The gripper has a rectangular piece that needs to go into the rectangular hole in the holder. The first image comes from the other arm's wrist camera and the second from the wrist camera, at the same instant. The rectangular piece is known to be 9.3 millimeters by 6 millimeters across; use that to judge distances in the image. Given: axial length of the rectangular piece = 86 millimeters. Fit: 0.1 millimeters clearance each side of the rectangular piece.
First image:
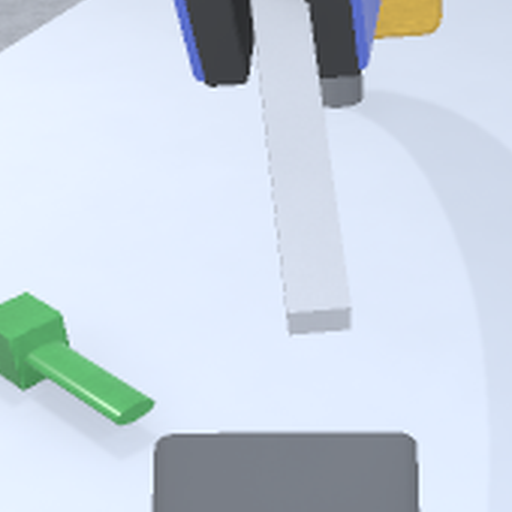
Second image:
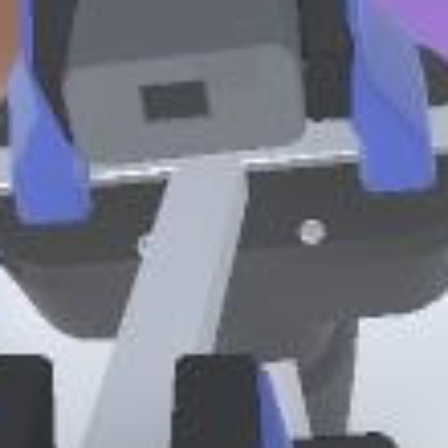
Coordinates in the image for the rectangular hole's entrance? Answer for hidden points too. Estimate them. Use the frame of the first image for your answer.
(279, 454)

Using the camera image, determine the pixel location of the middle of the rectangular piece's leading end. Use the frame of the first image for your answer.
(319, 321)

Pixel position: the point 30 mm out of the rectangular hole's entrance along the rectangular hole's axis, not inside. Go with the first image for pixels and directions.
(280, 262)

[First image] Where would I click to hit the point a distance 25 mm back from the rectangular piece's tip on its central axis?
(302, 184)

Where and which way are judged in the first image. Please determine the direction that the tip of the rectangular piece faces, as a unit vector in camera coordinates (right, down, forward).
[0.13, 0.92, -0.38]

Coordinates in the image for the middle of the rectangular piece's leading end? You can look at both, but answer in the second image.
(211, 178)

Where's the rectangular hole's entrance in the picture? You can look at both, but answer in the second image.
(175, 102)

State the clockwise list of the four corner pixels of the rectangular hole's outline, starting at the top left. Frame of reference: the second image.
(140, 88), (203, 81), (209, 116), (147, 123)

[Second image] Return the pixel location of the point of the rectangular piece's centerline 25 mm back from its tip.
(184, 276)

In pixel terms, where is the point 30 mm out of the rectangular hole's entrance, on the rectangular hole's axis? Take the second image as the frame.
(167, 225)

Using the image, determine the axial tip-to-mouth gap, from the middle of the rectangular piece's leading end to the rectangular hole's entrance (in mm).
20

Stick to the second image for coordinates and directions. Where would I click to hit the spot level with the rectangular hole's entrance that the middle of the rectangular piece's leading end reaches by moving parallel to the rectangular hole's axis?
(213, 97)

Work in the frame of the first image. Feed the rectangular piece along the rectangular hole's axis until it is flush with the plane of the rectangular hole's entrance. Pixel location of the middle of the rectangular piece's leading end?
(320, 454)

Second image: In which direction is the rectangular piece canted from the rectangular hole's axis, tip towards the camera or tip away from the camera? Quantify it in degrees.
6° away

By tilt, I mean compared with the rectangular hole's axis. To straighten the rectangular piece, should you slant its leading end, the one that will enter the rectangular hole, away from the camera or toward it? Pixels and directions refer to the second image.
toward

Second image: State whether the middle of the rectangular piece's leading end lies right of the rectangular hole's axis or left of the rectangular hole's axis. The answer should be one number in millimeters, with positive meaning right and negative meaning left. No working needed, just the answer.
+6

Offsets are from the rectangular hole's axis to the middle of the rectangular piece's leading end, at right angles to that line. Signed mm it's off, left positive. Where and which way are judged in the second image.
-6 mm

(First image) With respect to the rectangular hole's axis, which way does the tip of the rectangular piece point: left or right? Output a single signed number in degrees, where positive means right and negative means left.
+6

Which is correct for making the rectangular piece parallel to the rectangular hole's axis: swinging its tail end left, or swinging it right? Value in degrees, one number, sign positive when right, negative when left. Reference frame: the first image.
+6
